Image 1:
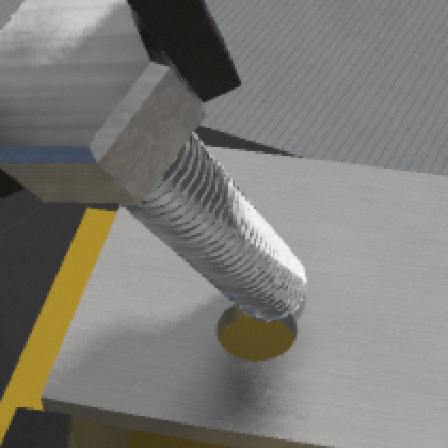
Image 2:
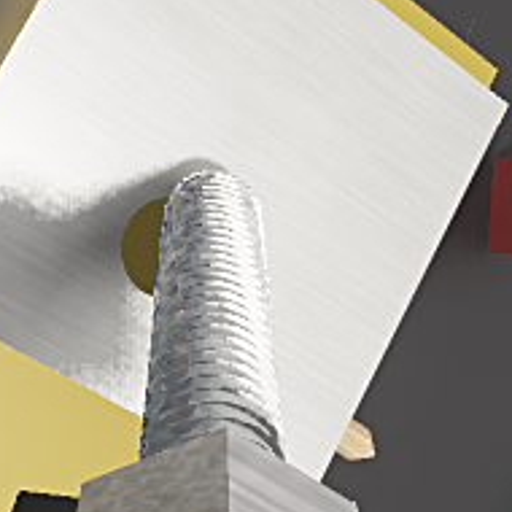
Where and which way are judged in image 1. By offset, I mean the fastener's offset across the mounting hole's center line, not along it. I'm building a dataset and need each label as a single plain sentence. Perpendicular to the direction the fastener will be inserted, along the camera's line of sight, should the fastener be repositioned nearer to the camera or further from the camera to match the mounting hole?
It should be repositioned nearer to the camera.
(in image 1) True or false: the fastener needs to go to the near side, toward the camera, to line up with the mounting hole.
True
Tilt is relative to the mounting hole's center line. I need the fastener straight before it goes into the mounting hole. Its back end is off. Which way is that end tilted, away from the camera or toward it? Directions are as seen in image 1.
Toward the camera.
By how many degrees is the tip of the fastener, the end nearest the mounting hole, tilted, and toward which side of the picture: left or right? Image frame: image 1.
15° to the right
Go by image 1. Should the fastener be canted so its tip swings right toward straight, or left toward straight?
Left
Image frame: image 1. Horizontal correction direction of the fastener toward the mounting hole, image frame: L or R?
L
